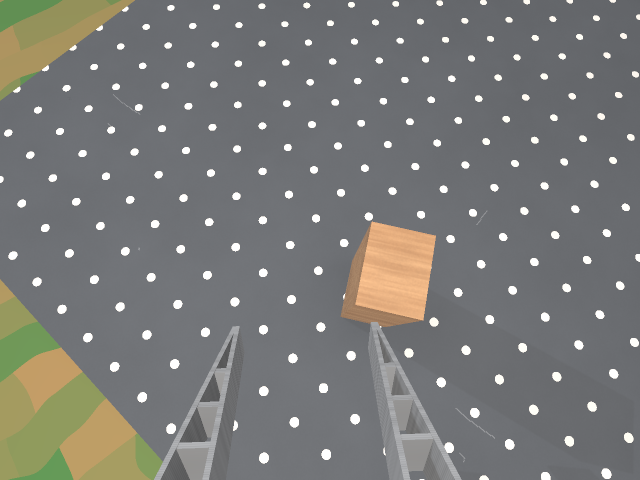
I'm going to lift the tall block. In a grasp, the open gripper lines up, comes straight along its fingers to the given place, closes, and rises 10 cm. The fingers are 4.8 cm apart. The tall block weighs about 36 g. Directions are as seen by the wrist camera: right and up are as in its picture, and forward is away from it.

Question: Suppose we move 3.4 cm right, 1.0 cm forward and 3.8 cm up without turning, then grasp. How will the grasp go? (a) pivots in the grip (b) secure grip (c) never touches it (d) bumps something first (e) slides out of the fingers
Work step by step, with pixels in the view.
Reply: Open fingertips: [331, 238] and [449, 235]
Their height above the table: 6.6 cm
Way in: clear.
The fingers overlap it by 2.1 cm from their tips.
Width at the pads: 3.0 cm
Once gripped, the pads press on it head-on.
Weight: about 36 g
Center of mass: [379, 283]
The pads can hold that.
Answer: b

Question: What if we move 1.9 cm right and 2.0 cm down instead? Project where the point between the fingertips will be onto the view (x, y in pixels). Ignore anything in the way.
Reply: [355, 391]

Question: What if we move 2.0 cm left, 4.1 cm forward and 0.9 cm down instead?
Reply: [267, 334]

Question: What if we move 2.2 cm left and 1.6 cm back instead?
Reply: [238, 350]

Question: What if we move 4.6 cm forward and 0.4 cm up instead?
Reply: [309, 305]

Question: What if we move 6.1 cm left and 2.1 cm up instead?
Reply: [145, 282]

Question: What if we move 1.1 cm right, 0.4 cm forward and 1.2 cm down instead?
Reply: [334, 365]

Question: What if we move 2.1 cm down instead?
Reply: [306, 393]
